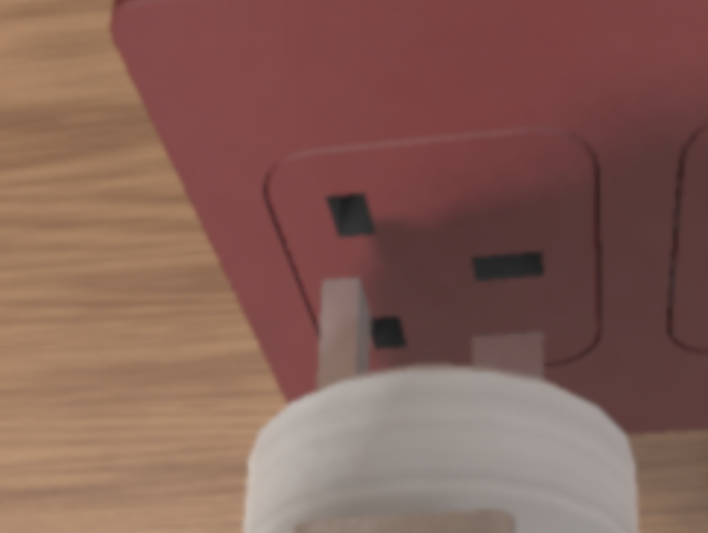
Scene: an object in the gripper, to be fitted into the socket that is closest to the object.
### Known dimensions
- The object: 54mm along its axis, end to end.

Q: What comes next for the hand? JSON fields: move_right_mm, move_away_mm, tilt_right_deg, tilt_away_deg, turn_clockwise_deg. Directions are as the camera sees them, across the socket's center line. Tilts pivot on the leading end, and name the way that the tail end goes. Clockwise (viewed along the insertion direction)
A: {"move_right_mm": 0.1, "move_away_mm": 0.0, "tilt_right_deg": 0, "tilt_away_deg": 0, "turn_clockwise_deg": 0}
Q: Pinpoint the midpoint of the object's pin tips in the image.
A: x=445, y=346
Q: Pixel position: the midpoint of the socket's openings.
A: x=446, y=271
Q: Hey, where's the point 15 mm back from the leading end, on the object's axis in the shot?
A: x=445, y=457
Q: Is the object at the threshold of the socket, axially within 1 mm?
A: No
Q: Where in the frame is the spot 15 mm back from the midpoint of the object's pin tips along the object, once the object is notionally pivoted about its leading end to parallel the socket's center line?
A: x=445, y=457
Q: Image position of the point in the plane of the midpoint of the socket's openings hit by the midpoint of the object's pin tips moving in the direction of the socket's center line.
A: x=445, y=272
